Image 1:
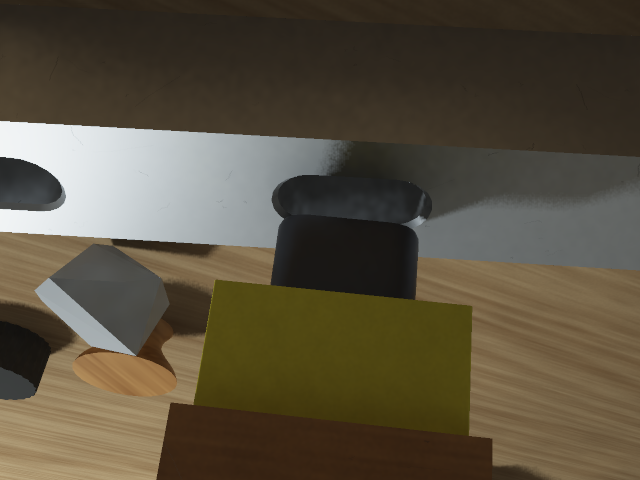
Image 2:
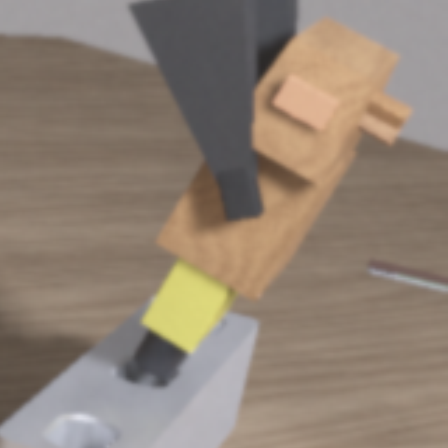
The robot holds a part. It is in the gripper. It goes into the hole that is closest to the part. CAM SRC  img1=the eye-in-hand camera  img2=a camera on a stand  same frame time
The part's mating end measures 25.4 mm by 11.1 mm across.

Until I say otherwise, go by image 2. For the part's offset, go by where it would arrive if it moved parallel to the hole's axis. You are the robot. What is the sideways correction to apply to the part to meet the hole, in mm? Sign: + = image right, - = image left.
-2 mm

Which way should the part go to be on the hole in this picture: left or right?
left

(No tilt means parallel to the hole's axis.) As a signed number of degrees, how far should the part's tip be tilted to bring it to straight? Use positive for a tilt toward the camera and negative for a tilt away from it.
+5°

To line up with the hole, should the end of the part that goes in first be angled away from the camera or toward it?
toward

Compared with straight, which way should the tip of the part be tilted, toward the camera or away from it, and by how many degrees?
Toward the camera, 5°

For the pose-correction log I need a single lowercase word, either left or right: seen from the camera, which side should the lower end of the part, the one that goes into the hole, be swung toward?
right
